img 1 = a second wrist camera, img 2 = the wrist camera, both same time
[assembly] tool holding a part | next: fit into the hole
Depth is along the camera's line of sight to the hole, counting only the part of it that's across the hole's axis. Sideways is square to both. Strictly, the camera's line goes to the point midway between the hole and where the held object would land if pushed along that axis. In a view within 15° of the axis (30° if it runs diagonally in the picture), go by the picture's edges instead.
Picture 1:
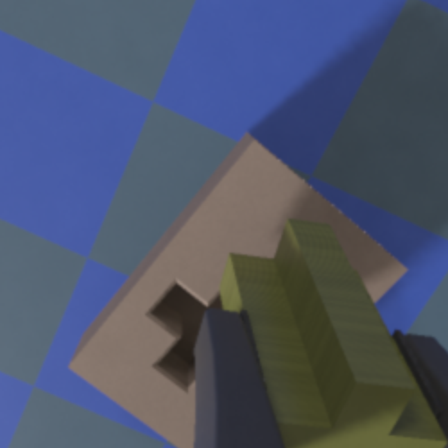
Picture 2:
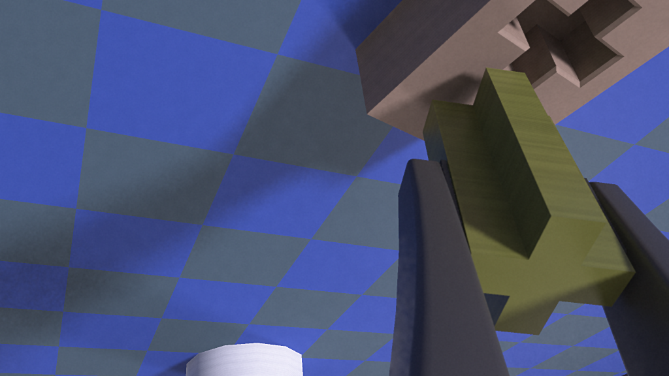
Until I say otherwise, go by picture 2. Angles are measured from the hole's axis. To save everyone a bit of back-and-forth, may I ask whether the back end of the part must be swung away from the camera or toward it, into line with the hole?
Away
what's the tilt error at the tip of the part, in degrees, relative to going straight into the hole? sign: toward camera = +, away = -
-17°
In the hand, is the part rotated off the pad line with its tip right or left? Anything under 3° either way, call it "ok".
ok
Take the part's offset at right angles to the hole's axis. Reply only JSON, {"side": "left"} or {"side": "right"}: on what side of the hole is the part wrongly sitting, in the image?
{"side": "left"}
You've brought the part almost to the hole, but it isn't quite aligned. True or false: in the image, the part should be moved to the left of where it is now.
False
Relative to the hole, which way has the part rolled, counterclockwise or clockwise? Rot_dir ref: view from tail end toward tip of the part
Counterclockwise
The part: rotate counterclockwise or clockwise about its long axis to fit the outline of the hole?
Clockwise
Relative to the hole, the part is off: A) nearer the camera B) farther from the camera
B
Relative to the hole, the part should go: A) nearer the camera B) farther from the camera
A
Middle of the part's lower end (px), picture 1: (287, 278)
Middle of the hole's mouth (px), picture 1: (210, 335)
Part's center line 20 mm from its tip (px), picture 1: (311, 345)
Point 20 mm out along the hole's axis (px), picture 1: (212, 377)
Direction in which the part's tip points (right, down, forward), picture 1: [0.00, -0.62, 0.78]
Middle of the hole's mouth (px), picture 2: (563, 44)
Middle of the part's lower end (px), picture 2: (485, 123)
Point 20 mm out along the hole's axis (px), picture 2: (602, 124)
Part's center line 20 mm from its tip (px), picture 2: (508, 185)
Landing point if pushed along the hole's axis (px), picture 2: (478, 103)
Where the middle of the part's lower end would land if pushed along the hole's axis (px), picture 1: (283, 270)
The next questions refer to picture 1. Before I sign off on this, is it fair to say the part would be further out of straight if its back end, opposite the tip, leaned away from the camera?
Yes
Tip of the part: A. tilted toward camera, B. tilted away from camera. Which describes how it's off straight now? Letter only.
A
